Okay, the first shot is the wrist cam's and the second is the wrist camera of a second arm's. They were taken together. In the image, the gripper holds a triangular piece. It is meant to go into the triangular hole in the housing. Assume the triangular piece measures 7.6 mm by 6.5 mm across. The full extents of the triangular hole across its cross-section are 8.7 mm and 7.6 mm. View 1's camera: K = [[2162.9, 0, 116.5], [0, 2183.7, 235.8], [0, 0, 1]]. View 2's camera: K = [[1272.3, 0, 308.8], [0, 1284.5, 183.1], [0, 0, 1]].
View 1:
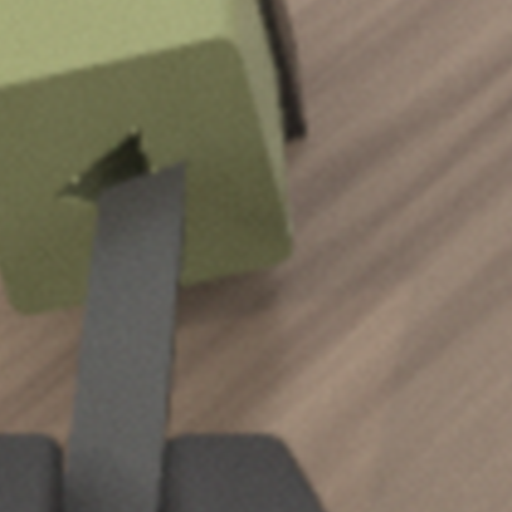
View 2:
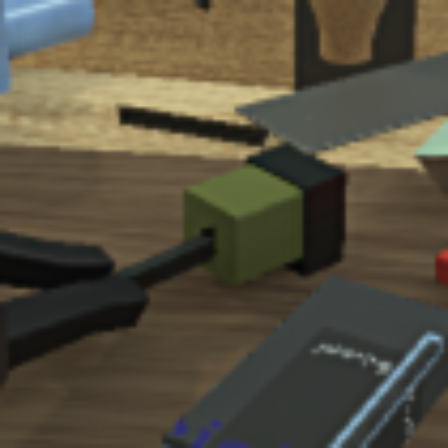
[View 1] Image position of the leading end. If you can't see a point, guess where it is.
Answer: (157, 191)

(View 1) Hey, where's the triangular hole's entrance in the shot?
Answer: (120, 183)

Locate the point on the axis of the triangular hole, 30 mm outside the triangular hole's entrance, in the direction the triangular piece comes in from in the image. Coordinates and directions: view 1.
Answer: (120, 456)

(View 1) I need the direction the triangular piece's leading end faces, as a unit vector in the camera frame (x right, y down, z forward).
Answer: [0.08, -0.70, 0.71]

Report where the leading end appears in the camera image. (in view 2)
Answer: (210, 244)

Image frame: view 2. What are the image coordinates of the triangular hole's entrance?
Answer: (210, 237)

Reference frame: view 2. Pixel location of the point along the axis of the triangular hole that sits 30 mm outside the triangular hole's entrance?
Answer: (119, 274)

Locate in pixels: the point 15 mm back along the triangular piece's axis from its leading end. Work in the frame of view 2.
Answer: (163, 265)

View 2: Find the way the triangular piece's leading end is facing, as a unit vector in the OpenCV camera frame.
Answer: [0.80, -0.34, 0.49]

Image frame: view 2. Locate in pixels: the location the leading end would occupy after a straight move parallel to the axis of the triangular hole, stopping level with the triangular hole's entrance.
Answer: (216, 241)

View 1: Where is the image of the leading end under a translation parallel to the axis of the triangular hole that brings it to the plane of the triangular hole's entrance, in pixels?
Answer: (156, 175)

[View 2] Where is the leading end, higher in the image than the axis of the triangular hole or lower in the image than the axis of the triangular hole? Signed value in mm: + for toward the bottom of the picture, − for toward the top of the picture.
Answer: +1.7

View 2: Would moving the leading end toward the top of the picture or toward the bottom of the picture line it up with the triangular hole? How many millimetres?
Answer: 1.7 mm up

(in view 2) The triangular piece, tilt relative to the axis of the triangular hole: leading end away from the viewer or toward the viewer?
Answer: toward

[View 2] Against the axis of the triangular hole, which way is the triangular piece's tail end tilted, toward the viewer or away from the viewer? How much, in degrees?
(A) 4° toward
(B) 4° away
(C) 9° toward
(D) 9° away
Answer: D

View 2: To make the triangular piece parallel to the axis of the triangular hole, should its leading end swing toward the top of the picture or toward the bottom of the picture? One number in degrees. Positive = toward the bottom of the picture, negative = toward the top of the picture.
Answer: +1

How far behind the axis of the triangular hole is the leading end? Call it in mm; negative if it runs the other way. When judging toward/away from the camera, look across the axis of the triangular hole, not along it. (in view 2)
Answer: -2.3

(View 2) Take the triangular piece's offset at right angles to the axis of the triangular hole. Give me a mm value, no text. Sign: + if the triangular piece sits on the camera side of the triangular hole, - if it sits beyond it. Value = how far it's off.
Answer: 2.3

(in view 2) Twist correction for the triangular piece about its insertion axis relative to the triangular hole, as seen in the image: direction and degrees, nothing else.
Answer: counterclockwise 15°

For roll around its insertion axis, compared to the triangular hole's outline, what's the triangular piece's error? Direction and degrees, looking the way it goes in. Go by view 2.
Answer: Clockwise 15°
